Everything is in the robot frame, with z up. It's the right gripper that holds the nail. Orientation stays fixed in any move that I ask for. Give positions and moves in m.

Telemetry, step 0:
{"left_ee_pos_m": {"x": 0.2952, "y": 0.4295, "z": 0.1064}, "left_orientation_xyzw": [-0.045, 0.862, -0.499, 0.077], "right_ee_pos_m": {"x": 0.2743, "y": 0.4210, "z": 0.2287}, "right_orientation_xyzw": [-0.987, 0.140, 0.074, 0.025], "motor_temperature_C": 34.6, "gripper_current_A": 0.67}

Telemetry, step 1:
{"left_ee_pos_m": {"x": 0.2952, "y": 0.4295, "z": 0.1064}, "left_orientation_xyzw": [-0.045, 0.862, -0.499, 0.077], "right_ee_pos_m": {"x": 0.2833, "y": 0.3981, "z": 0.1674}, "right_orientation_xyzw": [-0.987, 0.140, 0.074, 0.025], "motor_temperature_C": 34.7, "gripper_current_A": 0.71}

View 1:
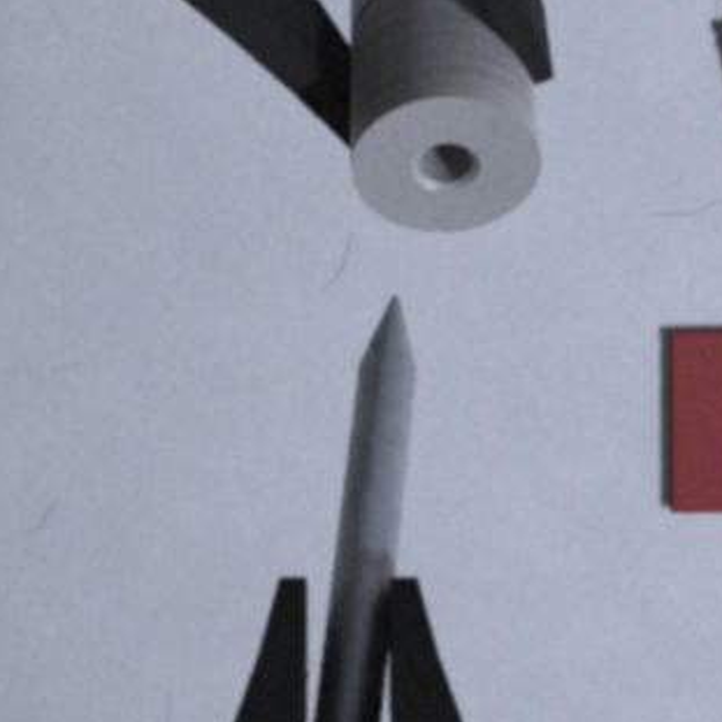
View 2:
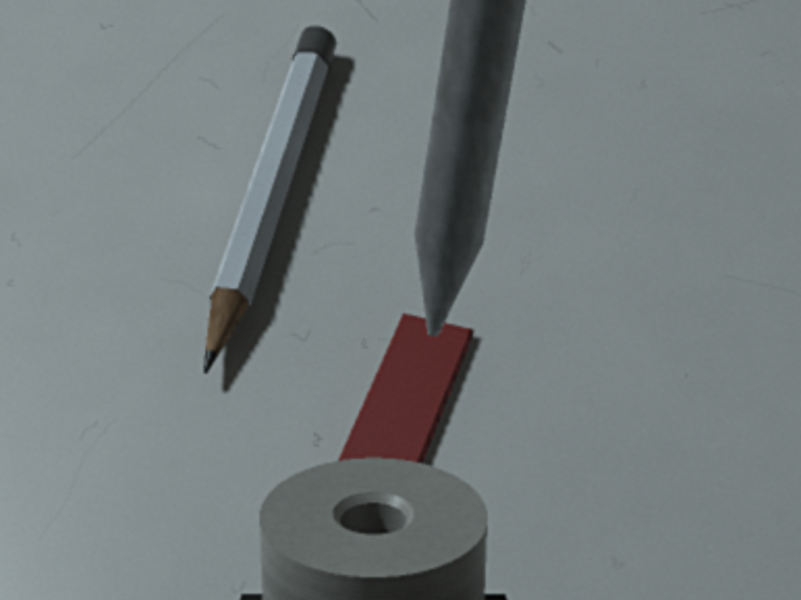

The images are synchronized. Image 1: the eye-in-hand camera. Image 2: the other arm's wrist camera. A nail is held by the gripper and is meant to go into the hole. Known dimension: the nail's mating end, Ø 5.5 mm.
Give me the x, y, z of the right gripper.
{"x": 0.2833, "y": 0.3981, "z": 0.1674}
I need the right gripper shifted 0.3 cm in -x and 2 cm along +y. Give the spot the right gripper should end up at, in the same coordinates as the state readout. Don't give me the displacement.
{"x": 0.2803, "y": 0.4181, "z": 0.1674}
